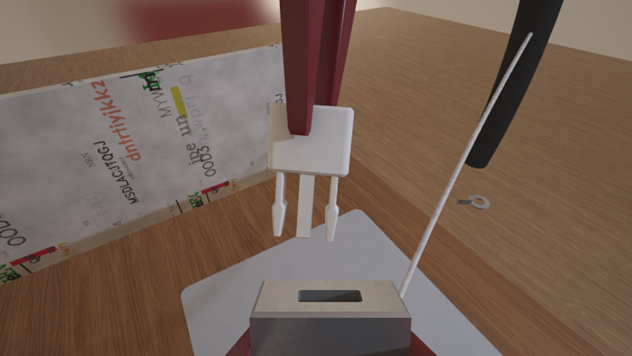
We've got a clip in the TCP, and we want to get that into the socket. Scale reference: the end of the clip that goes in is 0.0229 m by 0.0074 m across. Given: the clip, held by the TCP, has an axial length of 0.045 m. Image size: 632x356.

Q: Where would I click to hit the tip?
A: [303, 234]

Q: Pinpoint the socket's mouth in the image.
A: [329, 295]

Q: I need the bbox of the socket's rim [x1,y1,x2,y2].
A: [297, 289, 363, 302]

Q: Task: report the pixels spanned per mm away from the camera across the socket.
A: 1.5

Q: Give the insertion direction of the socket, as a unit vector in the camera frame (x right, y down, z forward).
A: [0.00, 0.99, 0.16]

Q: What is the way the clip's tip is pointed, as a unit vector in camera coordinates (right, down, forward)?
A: [-0.07, 0.98, 0.19]

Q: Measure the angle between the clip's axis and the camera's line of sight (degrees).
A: 67.8°

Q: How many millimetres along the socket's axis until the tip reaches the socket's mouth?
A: 23.5 mm

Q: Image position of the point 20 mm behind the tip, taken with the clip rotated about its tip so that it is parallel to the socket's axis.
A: [303, 179]

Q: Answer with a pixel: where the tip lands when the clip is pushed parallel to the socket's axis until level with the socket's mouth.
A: [304, 295]

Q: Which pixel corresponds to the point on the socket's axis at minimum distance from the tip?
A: [330, 234]

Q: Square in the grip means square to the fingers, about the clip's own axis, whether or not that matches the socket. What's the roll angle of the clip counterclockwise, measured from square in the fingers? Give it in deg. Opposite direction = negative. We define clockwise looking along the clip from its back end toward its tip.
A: +22.0

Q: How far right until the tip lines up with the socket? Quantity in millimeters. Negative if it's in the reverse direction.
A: +9.3

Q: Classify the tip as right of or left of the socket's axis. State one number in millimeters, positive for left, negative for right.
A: +9.3

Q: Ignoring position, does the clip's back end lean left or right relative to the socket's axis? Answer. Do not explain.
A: Right

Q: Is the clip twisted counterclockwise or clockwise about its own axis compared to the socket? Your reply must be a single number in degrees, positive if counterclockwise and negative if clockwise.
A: -3.8

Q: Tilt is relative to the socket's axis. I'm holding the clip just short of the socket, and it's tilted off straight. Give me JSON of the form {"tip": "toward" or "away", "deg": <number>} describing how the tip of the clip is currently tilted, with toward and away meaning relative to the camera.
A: {"tip": "away", "deg": 2.0}

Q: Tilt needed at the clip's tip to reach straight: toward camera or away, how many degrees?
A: Toward, 2.0°
